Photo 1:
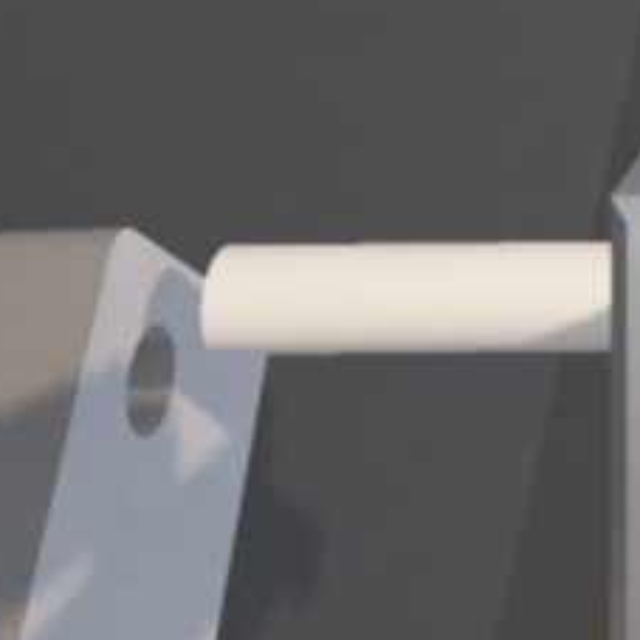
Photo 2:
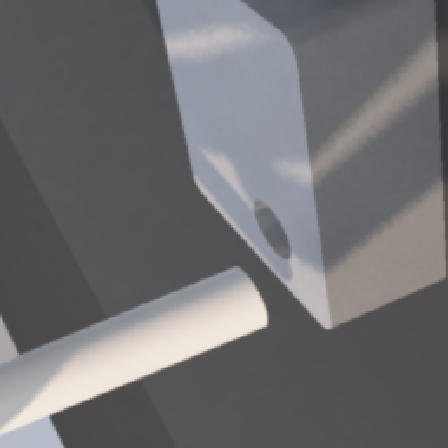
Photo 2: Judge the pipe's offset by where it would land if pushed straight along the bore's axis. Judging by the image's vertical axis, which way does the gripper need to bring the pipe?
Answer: Up
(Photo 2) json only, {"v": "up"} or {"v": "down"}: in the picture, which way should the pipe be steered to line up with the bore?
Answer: {"v": "up"}
